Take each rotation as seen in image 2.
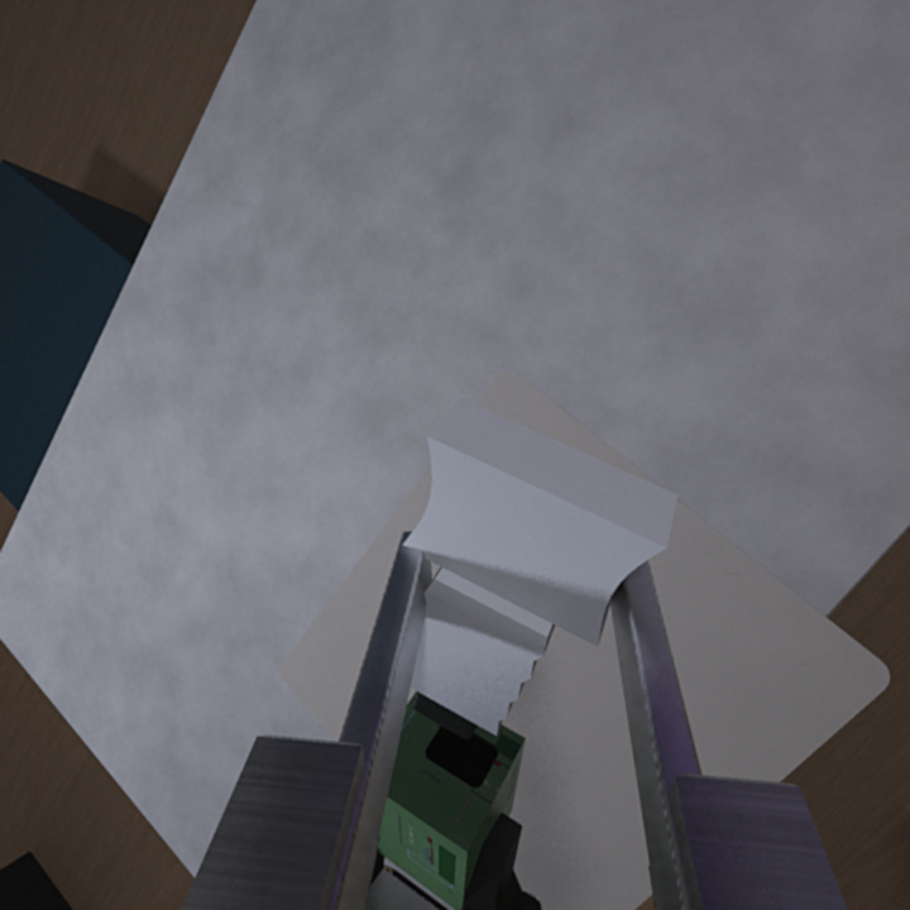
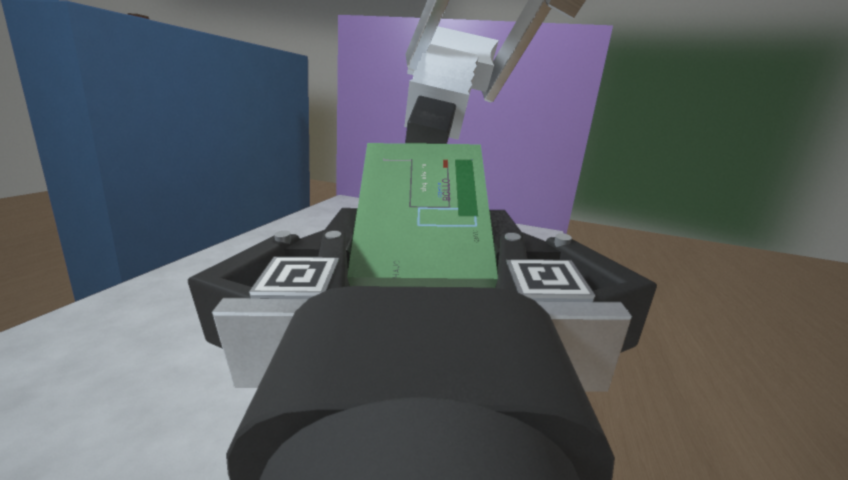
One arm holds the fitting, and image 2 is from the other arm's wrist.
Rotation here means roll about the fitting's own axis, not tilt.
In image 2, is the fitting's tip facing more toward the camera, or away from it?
toward

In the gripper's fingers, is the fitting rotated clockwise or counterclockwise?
counterclockwise
